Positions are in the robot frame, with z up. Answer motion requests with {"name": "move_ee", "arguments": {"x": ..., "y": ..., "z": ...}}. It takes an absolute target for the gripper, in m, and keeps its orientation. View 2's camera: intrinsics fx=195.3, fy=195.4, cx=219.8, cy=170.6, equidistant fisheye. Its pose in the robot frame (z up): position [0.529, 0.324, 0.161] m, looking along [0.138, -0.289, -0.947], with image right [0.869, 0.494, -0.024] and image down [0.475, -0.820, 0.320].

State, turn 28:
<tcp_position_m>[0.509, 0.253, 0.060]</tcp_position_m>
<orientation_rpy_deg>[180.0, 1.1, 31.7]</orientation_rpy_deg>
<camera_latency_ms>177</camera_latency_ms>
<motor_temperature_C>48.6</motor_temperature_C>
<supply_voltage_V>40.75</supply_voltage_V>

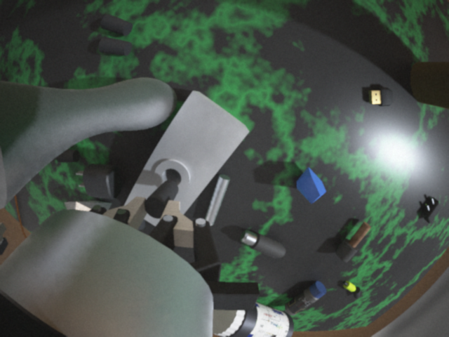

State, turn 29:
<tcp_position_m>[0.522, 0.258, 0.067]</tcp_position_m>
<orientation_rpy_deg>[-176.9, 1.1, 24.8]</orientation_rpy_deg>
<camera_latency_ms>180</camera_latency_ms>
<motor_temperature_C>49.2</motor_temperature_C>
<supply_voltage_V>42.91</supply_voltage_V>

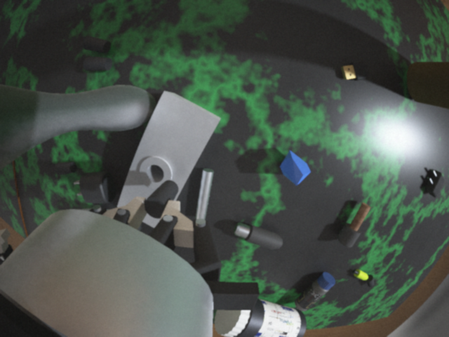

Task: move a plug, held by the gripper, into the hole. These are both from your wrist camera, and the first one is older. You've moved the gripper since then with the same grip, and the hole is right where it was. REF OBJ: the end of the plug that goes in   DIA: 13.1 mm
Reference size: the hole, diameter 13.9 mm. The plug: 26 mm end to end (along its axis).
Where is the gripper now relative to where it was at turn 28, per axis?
[0.013, 0.005, 0.007]
